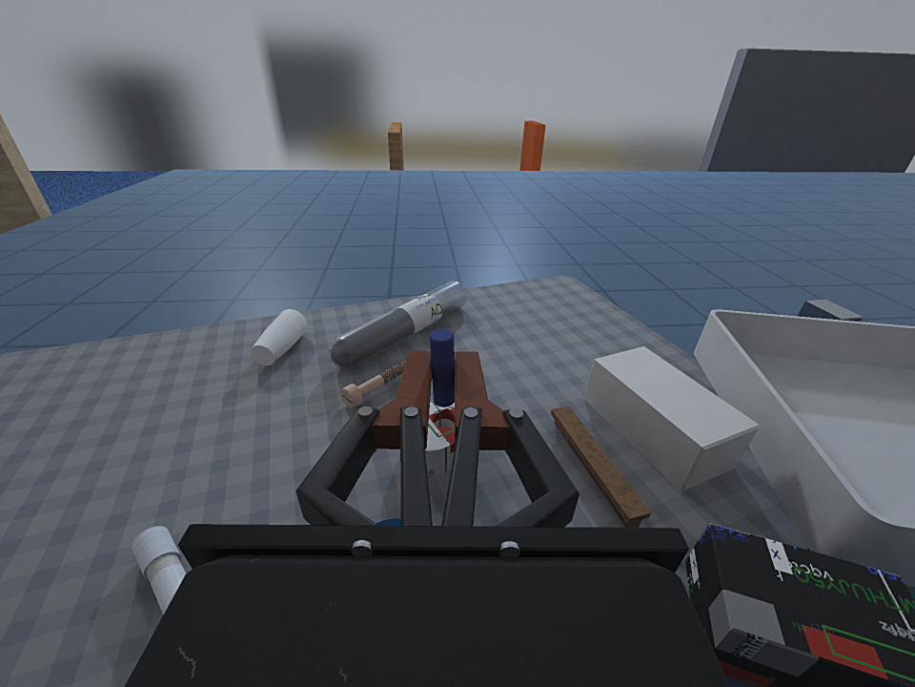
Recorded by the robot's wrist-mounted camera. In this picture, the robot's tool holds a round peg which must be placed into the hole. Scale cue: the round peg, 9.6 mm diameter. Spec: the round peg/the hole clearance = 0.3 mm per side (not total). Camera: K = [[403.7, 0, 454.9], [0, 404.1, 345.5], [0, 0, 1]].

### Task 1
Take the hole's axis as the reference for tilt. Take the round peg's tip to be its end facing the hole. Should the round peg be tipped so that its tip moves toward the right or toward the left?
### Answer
Its tip should move toward the left.
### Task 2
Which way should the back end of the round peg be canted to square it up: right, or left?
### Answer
It should be canted right.
